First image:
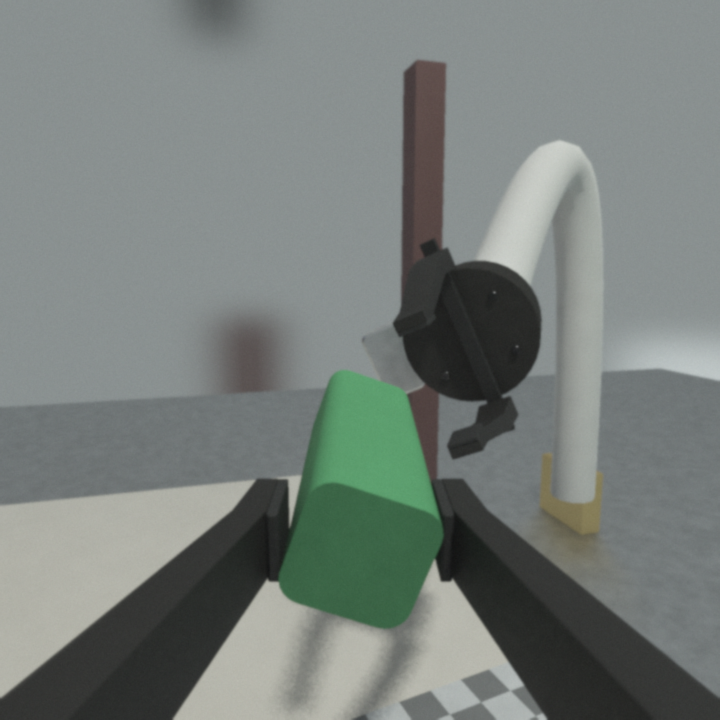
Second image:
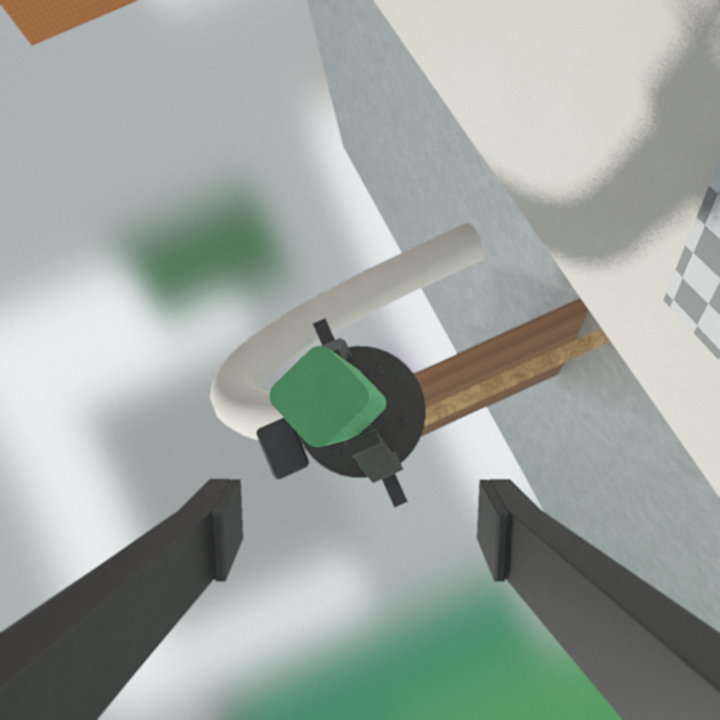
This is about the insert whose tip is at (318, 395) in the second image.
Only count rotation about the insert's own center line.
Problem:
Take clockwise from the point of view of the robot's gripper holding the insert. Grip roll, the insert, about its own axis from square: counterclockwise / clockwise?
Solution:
Clockwise
